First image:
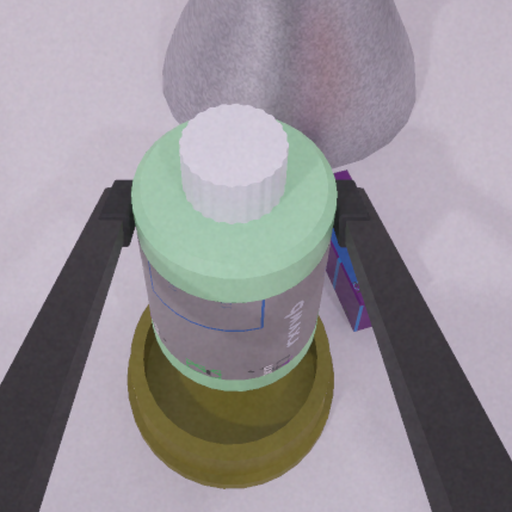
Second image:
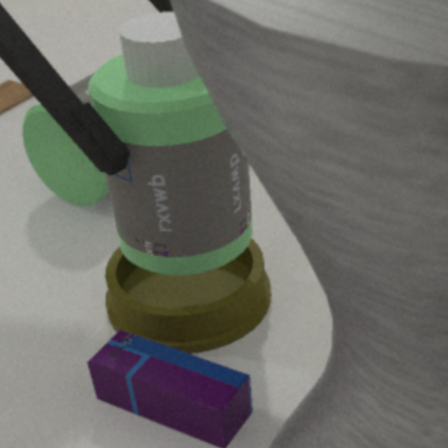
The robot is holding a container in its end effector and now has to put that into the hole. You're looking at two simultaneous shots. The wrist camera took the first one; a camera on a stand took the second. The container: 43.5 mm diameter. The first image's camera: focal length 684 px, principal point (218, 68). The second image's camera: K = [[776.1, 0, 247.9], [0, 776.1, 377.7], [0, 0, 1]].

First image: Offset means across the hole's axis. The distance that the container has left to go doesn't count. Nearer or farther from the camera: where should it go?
nearer
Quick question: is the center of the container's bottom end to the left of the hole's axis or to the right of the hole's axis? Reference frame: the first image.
right
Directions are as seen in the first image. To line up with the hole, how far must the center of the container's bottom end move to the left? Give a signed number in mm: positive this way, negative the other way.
1
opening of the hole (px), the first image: (230, 350)
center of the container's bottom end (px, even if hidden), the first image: (234, 310)
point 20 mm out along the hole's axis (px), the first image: (229, 315)
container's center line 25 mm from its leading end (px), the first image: (234, 259)
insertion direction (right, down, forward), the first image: [0.02, 0.73, 0.68]
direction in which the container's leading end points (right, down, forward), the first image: [0.02, 0.73, 0.68]
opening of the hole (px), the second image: (184, 264)
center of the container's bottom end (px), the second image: (186, 239)
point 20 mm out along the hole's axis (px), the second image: (177, 214)
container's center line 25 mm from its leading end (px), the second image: (178, 170)
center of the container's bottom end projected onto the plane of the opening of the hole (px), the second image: (191, 272)
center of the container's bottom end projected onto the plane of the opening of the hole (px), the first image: (234, 333)
